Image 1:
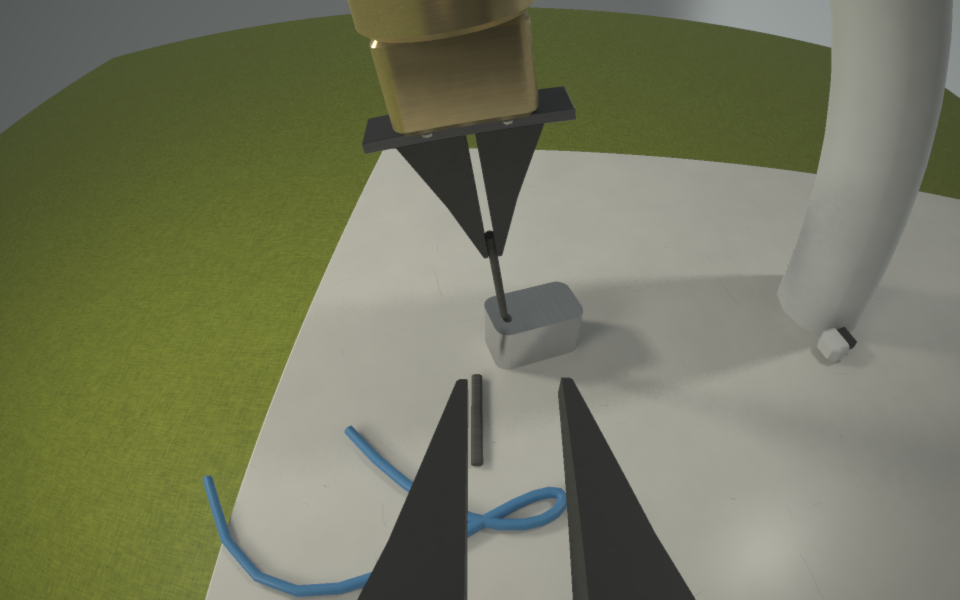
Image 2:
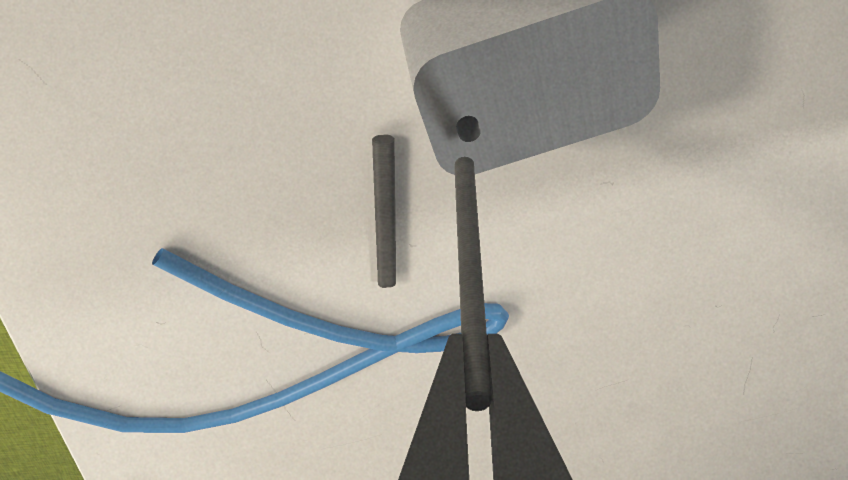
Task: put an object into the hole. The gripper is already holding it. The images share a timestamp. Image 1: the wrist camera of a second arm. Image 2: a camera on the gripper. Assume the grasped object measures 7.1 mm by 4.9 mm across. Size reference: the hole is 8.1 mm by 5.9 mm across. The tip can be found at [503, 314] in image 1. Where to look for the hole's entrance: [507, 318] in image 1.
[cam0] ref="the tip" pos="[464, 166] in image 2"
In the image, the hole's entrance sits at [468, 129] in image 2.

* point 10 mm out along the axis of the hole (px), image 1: [507, 306]
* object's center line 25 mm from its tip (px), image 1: [498, 286]
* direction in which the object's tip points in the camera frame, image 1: [0.15, 0.66, 0.74]
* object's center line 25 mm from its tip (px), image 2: [468, 238]
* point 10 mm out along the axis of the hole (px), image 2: [475, 150]
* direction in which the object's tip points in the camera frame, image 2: [0.00, -0.73, 0.68]
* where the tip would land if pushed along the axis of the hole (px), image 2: [458, 146]
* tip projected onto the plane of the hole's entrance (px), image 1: [503, 324]

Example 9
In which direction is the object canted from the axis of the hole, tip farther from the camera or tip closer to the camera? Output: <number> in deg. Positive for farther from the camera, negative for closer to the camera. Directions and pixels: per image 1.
6

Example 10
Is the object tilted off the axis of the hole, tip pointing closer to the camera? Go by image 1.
no

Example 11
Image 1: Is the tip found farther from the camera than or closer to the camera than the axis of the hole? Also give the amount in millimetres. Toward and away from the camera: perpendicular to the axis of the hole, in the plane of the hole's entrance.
5.4 mm closer

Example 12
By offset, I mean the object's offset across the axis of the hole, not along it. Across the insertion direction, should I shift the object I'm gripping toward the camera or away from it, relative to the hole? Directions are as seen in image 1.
I should shift it away from the camera.

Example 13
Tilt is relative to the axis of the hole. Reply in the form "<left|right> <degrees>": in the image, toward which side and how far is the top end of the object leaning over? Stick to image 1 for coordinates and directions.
left 7

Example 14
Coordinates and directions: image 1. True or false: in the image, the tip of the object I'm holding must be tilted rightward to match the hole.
False

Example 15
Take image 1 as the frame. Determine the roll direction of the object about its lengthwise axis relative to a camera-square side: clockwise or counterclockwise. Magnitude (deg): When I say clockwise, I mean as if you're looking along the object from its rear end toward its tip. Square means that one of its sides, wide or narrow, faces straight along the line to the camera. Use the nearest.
Can't tell exactly from this view: probably between 17° clockwise and 13° counterclockwise. I'd look again from closer, or from another side.

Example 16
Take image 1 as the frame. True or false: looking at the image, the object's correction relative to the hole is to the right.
True

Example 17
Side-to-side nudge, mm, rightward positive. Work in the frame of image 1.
2.1 mm

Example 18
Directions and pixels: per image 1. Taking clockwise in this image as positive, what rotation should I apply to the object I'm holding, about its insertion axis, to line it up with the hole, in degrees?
-15°

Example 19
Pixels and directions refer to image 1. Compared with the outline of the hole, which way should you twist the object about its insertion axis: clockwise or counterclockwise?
Twist it counterclockwise.
